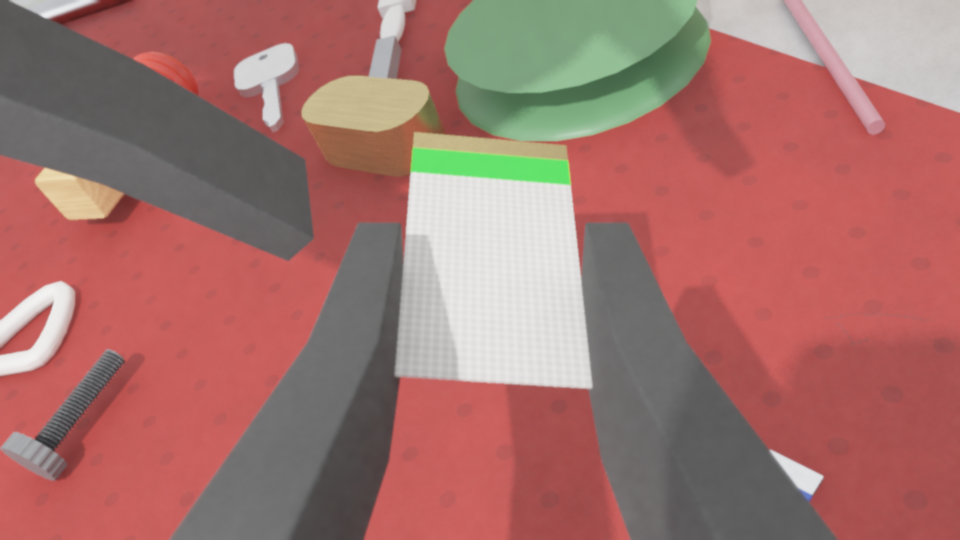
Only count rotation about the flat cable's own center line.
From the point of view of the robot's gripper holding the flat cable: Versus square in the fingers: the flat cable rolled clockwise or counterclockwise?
Clockwise
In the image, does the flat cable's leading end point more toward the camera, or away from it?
Away
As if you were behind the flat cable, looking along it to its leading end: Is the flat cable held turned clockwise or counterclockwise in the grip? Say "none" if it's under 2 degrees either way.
Clockwise
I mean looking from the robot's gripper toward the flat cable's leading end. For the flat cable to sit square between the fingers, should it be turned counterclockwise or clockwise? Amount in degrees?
Counterclockwise, 7 degrees
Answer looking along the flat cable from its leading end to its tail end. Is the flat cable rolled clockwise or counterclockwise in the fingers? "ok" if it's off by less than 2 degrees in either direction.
Counterclockwise
